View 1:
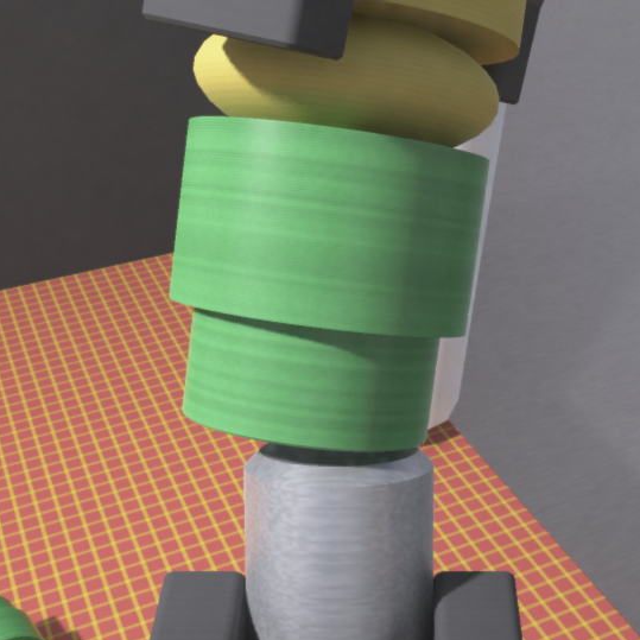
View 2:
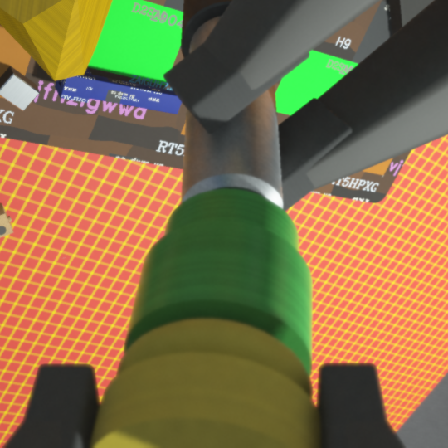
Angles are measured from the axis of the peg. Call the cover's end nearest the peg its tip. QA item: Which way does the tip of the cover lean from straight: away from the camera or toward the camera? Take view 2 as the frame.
The tip leans 6° away from the camera.
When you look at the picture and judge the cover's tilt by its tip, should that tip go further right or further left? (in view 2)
The tip should go further left.
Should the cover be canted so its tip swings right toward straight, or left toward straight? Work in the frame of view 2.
Left
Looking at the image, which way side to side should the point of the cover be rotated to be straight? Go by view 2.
Left
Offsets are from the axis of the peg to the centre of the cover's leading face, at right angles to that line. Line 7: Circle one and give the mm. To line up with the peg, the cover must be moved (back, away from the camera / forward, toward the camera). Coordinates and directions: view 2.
Forward, toward the camera, 5.0 mm
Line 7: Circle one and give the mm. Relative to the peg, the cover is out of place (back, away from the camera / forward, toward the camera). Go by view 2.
Back, away from the camera, 5.0 mm
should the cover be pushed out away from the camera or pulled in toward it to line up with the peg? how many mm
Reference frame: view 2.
pulled in toward the camera, 5.0 mm
